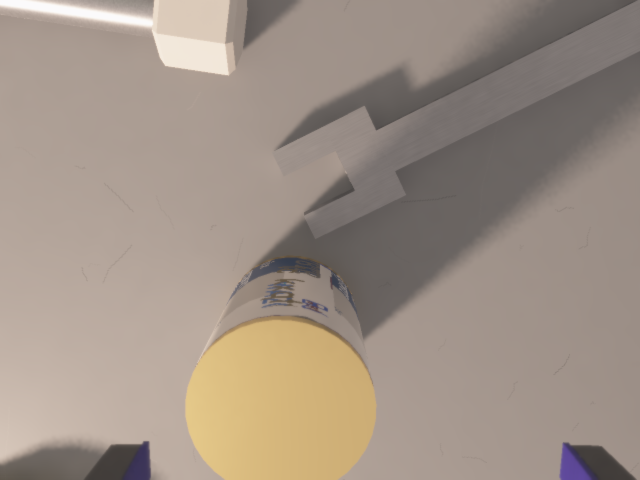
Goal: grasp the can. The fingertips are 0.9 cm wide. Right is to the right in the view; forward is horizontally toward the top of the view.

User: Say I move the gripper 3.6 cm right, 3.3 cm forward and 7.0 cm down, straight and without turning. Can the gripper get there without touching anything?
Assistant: Yes

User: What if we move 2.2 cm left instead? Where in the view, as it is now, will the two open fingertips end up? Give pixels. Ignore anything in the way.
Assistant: (58, 458) and (469, 459)

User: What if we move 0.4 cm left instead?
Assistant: (133, 458) and (544, 459)

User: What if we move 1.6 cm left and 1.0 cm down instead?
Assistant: (97, 436) and (481, 438)

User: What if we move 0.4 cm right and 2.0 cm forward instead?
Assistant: (161, 380) and (583, 381)
